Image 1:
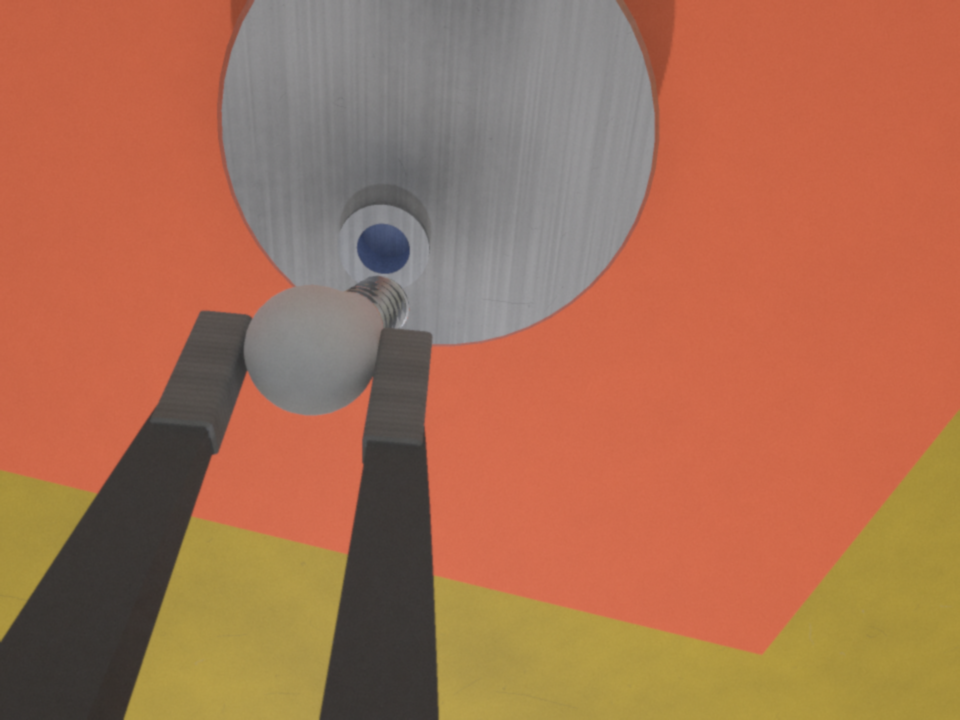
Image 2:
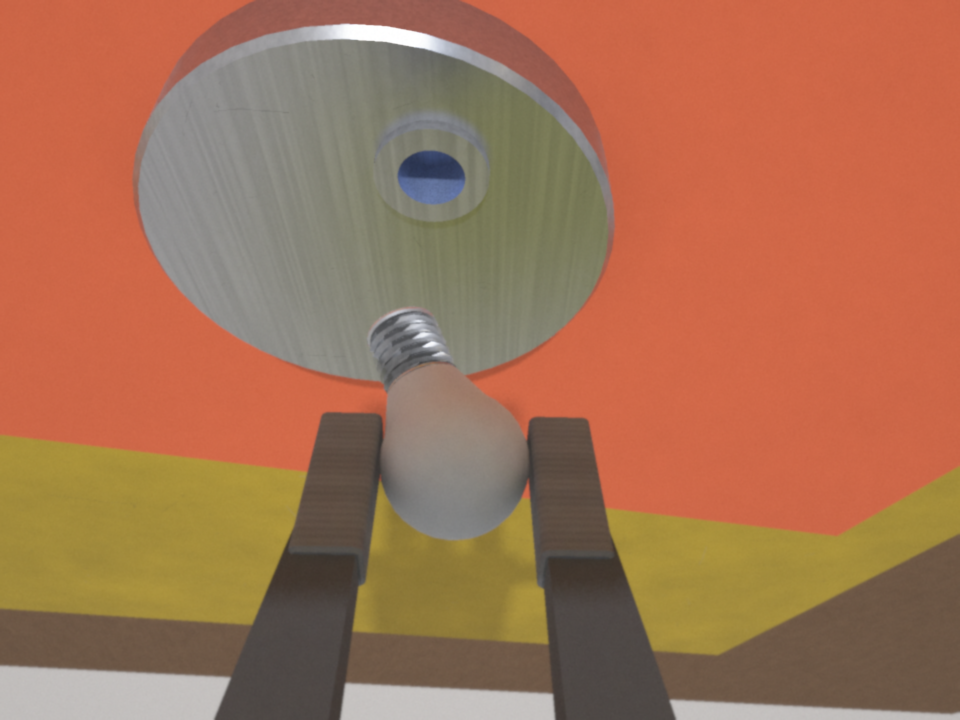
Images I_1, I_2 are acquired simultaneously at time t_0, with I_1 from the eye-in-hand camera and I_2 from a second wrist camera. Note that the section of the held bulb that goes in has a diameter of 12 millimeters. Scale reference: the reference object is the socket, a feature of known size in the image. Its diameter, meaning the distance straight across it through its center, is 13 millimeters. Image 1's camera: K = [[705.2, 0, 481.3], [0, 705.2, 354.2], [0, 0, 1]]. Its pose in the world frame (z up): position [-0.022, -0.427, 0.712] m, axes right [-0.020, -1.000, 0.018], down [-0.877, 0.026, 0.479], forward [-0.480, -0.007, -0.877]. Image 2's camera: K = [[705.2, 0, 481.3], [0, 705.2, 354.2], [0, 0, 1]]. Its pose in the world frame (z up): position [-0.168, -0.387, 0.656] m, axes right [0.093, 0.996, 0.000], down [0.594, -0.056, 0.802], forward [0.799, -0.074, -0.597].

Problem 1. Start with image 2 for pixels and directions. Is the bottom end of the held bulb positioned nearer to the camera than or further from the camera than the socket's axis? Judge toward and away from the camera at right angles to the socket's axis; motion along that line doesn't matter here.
Further
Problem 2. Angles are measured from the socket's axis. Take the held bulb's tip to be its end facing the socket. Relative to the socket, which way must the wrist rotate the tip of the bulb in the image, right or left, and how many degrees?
Right, 22 degrees
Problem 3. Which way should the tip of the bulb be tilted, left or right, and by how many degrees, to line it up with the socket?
Right, 22 degrees
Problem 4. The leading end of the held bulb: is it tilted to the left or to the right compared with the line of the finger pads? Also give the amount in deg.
Left, 22 degrees
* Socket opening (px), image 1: (383, 249)
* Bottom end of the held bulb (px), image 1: (383, 303)
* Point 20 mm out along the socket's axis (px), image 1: (373, 281)
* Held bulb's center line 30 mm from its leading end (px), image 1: (297, 360)
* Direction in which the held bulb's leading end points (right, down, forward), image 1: [0.34, -0.37, 0.86]
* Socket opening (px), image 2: (431, 178)
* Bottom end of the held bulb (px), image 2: (400, 328)
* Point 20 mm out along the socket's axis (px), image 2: (426, 253)
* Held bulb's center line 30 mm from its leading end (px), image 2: (465, 489)
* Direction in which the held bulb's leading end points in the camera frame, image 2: [-0.37, -0.78, 0.50]
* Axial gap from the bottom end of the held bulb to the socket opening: 35.3 mm
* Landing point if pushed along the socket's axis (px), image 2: (413, 186)
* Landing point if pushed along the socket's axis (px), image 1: (398, 242)
